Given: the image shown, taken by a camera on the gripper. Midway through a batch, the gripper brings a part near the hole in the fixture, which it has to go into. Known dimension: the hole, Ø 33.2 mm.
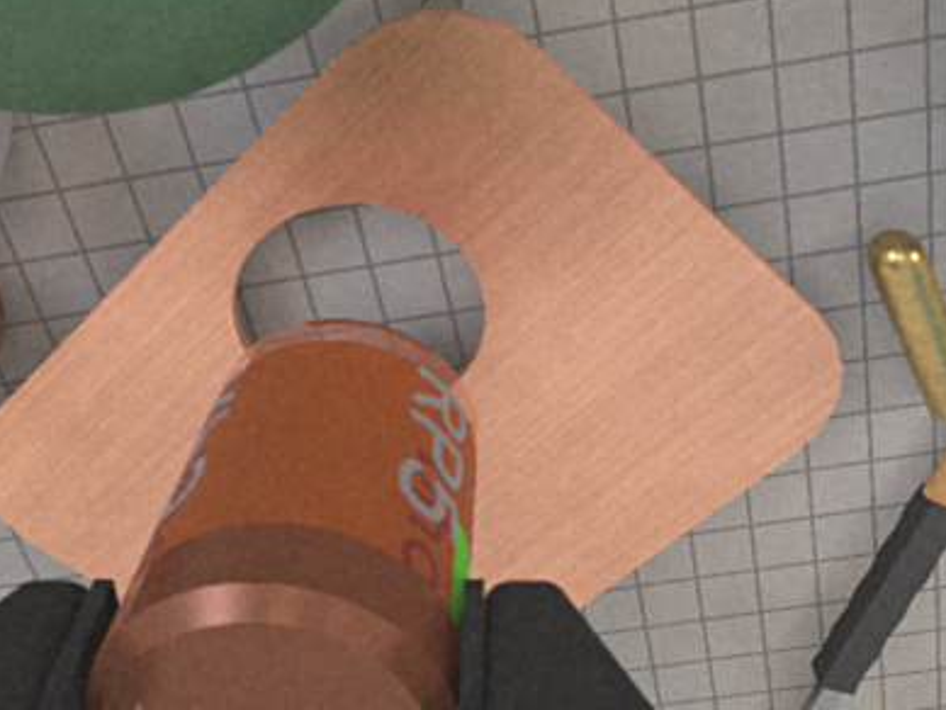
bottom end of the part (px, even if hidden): (349, 421)
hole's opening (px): (359, 315)
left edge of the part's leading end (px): (237, 398)
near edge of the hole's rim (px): (381, 206)
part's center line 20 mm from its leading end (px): (319, 542)
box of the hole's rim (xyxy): [232, 204, 484, 416]
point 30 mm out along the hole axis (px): (323, 480)
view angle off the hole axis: 35°
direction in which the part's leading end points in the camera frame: [0.03, -0.37, 0.93]
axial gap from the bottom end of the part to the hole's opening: 11.8 mm
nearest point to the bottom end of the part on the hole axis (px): (347, 371)
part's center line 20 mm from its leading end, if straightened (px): (324, 547)
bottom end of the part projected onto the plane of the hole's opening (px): (361, 362)

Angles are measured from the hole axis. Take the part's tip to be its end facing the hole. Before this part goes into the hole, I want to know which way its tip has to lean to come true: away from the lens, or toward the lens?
Toward the lens

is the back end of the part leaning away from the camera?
no

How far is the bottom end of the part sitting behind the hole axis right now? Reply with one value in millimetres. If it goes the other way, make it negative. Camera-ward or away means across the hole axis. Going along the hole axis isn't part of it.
7.3

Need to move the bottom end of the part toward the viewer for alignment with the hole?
yes
